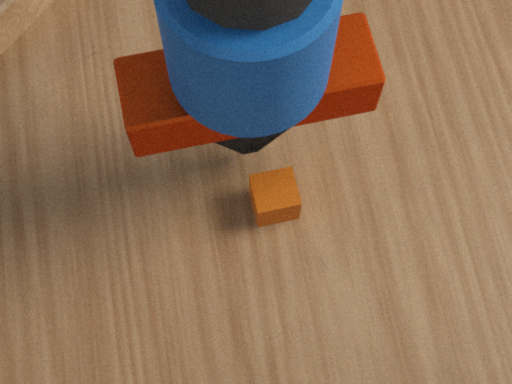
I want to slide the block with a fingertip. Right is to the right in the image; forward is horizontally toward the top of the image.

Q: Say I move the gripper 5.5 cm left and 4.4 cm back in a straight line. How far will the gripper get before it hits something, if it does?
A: All the way
